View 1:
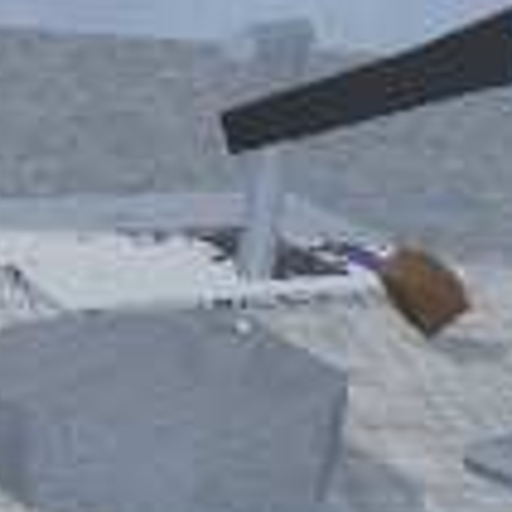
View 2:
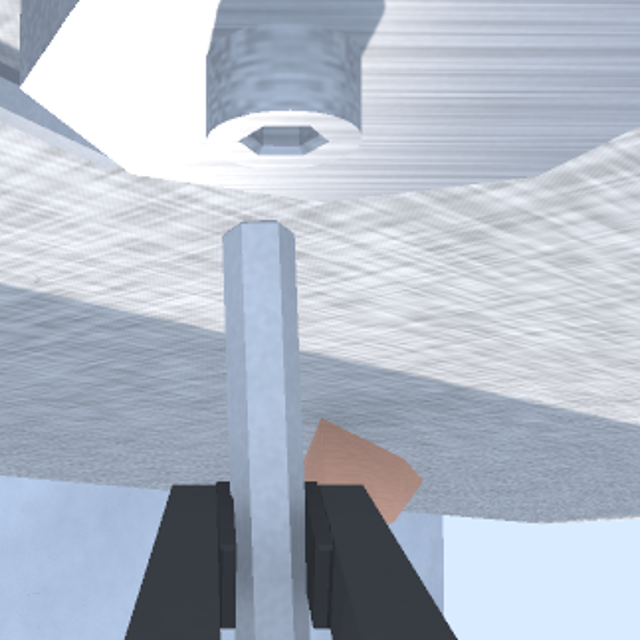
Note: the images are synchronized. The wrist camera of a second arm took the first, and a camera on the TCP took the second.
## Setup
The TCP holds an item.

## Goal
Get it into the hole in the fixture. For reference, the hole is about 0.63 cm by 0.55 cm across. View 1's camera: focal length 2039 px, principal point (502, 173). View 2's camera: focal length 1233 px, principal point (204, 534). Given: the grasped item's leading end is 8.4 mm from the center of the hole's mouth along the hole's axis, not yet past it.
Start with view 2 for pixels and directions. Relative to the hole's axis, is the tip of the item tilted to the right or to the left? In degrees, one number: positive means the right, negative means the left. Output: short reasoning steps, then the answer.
Tip at (258, 230)
30 mm back along its center line: (271, 593)
If it were straight, that would be at (259, 594)
The difference has a component of 12.1 px to the right
At about 12.47 px/mm, that's 12.1 / 12.47 = 1.0 mm
Its tail end leans asin(1.0 / 30) = 2° that way, so its tip points to the left
So: -2
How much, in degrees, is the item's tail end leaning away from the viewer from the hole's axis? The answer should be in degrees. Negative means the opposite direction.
-4
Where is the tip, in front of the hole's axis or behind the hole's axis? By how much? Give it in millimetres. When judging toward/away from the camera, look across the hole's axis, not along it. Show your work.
View 2: tip at (258, 230), hole at (283, 141)
View 1: tip at (252, 276), hole at (226, 325)
Let g be the gap along the axis, d the offset away from view 2's camera, and s the offset to the right in view 2
s ≈ -2.2 mm
In view 2 it looks 7.0 mm out along the axis: 0.93 g + 0.36 d = 7.0
In view 1 it looks 3.3 mm across the axis (right is positive): -0.88 d - 0.47 s = 3.3
Solving: g = 8.5 mm, d = -2.6 mm
So: In front, 2.6 mm
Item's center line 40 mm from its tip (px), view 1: (290, 33)
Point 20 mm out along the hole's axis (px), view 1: (239, 205)
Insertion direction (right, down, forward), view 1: [-0.13, 0.97, 0.20]
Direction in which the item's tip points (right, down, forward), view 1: [-0.18, 0.95, 0.26]
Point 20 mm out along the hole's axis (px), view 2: (284, 375)
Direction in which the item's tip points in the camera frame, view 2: [-0.03, -0.99, 0.12]
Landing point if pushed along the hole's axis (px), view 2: (258, 130)
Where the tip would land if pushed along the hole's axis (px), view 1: (247, 326)
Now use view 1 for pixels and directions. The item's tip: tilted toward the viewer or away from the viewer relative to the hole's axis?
Away
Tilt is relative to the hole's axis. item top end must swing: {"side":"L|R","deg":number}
{"side":"L","deg":2}
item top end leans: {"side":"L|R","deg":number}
{"side":"R","deg":2}
